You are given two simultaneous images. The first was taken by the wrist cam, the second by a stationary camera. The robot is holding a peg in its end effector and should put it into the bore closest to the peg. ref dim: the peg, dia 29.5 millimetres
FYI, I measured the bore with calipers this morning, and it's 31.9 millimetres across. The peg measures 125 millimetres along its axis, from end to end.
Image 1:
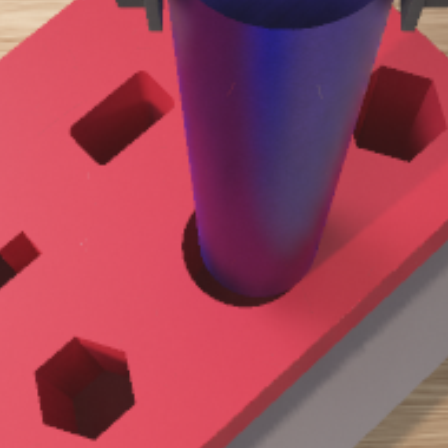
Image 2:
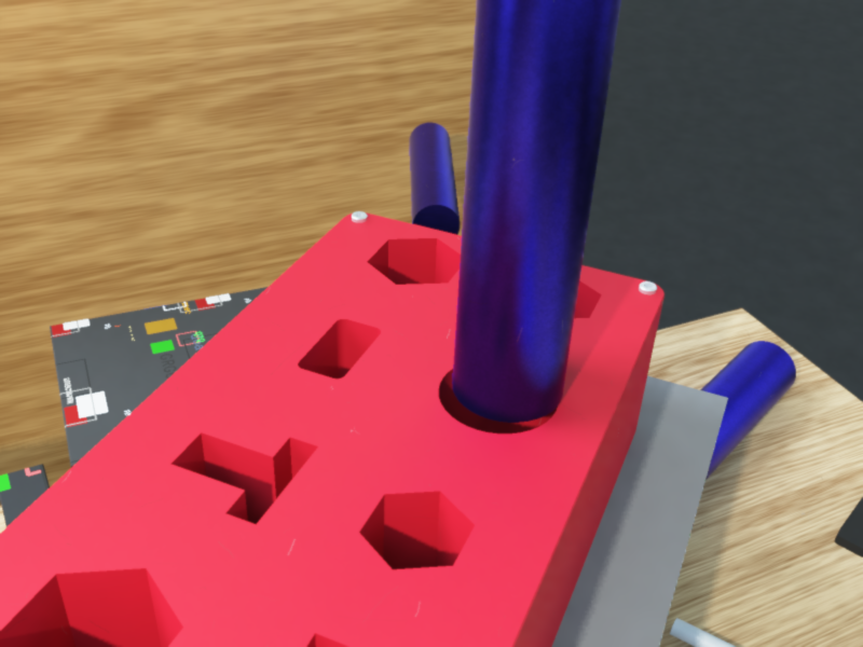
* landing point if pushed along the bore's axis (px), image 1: [258, 240]
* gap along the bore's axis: 0.8 mm
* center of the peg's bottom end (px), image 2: [507, 386]
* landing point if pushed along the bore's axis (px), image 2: [507, 388]
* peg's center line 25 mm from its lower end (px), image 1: [261, 206]
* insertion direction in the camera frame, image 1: [0.00, 0.23, 0.97]
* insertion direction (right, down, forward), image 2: [-0.04, 0.82, 0.57]
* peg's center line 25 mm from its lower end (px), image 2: [515, 308]
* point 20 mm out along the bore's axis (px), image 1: [246, 219]
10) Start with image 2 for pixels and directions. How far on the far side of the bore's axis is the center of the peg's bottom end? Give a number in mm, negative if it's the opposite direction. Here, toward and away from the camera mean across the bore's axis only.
2.7
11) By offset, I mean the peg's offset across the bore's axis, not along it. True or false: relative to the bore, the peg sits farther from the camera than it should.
True
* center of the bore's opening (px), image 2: [498, 394]
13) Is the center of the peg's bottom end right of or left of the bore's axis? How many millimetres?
right, 2.2 mm
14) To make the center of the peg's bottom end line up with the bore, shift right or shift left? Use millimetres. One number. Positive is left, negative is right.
2.2
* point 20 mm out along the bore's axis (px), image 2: [504, 332]
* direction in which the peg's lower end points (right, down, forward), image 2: [-0.04, 0.82, 0.57]
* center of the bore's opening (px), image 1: [245, 245]
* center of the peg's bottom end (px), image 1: [258, 239]
